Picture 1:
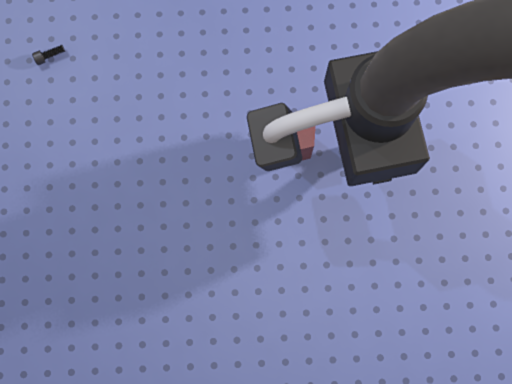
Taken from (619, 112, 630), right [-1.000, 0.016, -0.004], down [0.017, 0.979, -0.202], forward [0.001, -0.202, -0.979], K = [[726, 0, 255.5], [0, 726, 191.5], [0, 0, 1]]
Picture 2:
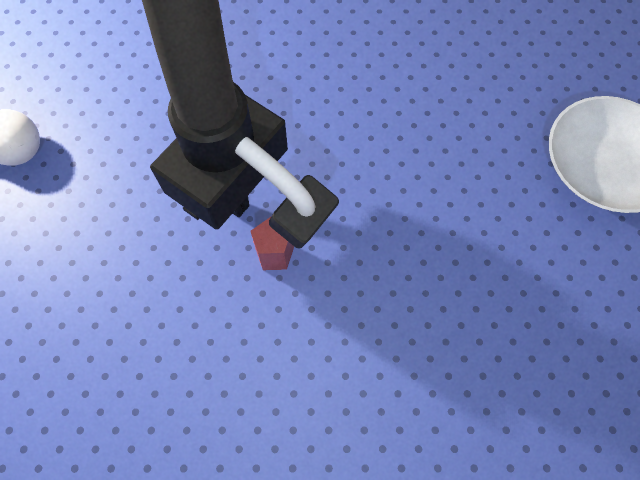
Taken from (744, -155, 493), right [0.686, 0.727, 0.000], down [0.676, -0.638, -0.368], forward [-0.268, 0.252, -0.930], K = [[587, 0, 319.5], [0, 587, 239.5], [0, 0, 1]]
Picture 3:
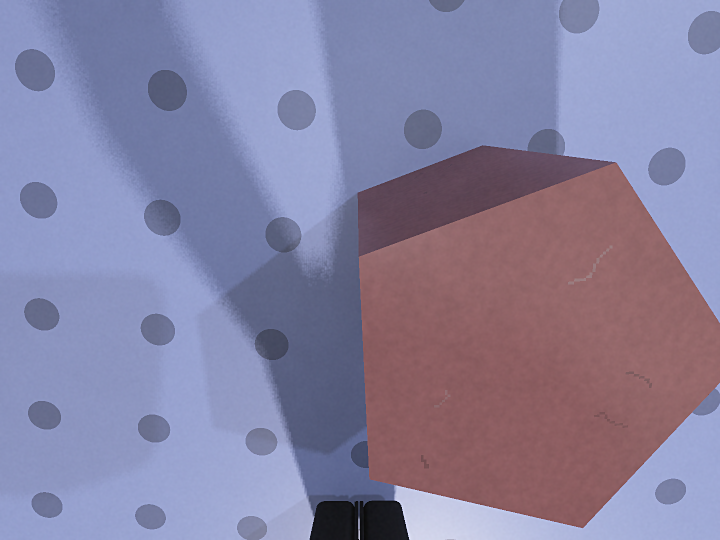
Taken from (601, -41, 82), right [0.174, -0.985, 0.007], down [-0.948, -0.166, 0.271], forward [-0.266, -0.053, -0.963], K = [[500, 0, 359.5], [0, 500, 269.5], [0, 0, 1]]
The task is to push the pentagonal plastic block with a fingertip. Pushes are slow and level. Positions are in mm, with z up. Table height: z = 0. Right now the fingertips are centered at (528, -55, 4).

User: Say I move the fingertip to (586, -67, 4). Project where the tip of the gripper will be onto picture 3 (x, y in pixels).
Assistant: (496, 254)

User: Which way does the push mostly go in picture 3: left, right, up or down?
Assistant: up

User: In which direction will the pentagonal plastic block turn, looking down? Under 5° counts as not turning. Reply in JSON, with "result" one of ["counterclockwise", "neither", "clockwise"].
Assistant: {"result": "counterclockwise"}

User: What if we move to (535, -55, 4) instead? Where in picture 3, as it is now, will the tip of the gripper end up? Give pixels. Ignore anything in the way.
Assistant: (365, 504)
